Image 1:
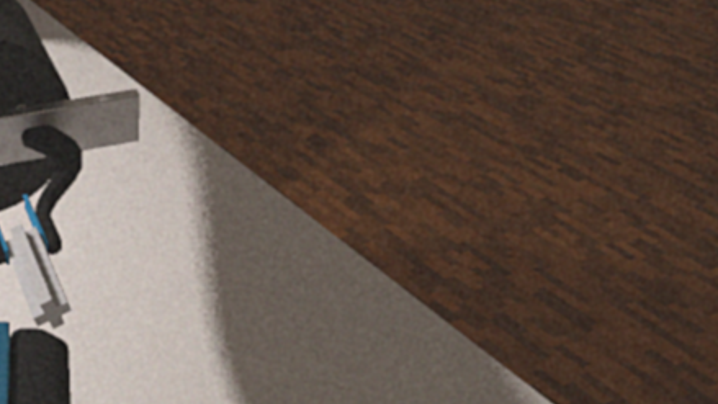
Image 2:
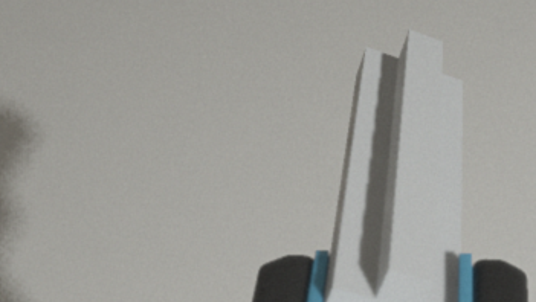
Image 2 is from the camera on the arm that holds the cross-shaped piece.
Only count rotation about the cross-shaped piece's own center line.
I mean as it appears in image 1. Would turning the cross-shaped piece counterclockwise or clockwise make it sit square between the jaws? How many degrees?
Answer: 20° clockwise
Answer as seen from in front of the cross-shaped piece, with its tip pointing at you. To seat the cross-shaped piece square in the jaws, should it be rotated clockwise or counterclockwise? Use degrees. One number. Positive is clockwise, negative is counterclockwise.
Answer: 20
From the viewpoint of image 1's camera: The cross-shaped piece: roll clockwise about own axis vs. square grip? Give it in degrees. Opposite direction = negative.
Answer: -20
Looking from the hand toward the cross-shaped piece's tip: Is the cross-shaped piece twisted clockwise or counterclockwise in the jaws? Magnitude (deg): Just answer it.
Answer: 20° clockwise
